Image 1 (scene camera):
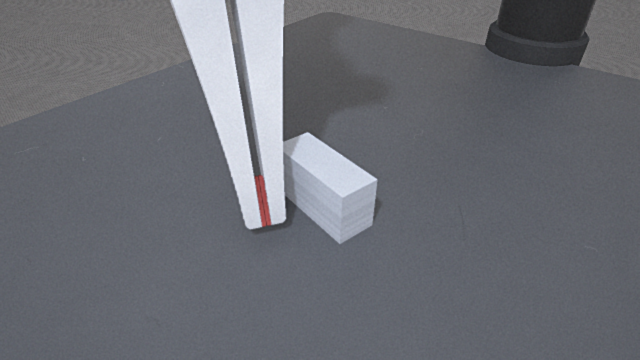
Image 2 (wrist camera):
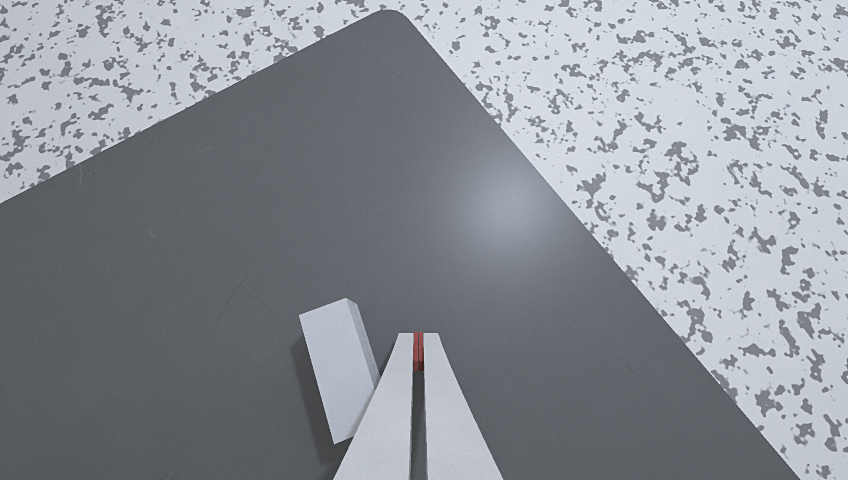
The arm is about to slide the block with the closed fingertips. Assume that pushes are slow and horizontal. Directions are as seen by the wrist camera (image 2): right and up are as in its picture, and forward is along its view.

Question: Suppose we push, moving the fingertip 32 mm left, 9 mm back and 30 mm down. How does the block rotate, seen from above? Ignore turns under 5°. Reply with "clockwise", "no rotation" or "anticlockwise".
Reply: clockwise
